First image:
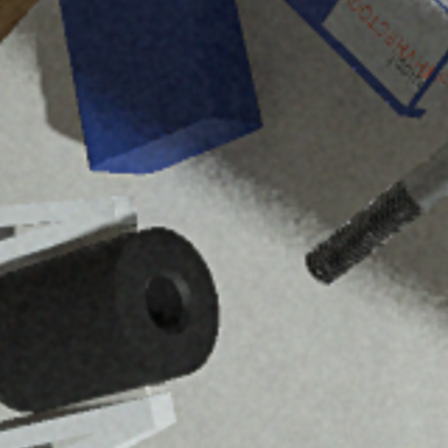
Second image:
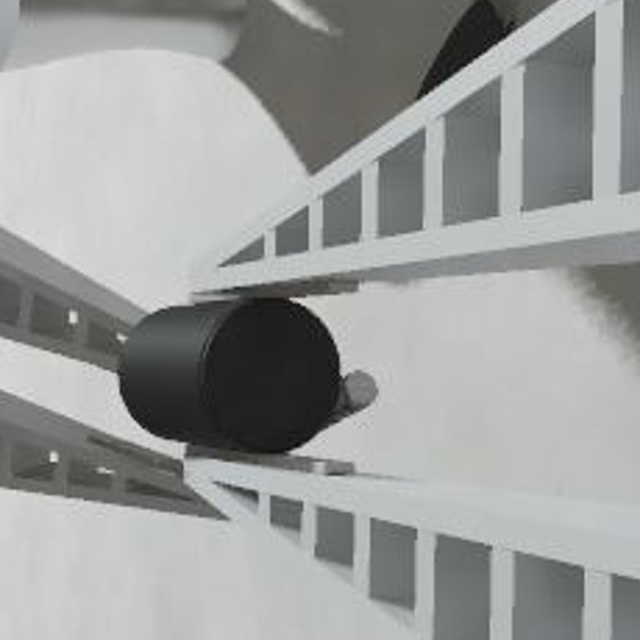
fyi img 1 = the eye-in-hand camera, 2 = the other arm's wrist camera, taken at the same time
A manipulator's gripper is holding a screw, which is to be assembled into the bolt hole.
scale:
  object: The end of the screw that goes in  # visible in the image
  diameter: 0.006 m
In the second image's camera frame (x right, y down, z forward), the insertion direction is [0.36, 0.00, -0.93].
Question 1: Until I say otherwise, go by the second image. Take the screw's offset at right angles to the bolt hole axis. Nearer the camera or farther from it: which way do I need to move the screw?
Nearer the camera.
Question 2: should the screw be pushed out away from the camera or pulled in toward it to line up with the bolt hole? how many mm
pulled in toward the camera, 31.8 mm
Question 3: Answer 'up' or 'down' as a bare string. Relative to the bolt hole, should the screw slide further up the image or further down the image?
up
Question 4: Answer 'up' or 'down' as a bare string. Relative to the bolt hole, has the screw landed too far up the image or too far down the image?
down
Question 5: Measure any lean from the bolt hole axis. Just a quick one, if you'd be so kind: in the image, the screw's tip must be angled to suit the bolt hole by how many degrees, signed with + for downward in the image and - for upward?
+19°
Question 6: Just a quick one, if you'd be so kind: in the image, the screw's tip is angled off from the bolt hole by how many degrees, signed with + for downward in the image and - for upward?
-19°
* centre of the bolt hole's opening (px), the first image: [169, 300]
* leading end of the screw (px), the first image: [318, 269]
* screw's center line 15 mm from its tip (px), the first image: [389, 214]
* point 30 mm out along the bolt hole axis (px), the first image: [357, 247]
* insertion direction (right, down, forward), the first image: [-0.81, 0.29, 0.51]
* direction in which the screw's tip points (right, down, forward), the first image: [-0.69, 0.59, 0.42]
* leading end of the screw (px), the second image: [362, 387]
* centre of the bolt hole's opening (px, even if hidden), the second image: [180, 373]
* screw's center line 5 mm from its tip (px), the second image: [345, 397]
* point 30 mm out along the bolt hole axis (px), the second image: [101, 371]
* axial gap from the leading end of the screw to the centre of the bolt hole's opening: 1.6 mm
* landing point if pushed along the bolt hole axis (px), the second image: [368, 388]
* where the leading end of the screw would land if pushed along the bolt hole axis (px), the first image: [309, 271]
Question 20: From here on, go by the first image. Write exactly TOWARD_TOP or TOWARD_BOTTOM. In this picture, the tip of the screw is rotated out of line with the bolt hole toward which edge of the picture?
TOWARD_BOTTOM
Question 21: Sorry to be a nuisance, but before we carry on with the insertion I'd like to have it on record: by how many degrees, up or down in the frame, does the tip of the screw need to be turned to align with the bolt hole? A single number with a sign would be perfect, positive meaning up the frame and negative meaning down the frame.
+19°
